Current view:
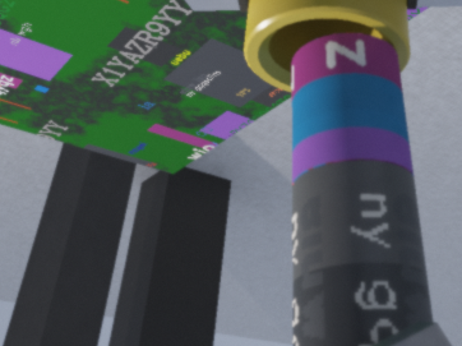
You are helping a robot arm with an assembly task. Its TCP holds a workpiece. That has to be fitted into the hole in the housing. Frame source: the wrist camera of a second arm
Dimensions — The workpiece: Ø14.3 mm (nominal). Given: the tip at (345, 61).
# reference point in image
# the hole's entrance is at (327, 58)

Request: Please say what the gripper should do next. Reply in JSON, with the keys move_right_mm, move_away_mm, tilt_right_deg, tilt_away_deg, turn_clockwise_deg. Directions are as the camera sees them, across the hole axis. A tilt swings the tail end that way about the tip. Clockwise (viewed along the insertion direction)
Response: {"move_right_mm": -2.4, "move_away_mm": 0.1, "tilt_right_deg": -3, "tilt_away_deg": 1, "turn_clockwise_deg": 0}
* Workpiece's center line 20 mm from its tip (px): (355, 210)
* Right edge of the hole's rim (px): (386, 58)
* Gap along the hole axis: 1 mm
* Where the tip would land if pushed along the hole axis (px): (344, 58)
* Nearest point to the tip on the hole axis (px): (327, 61)
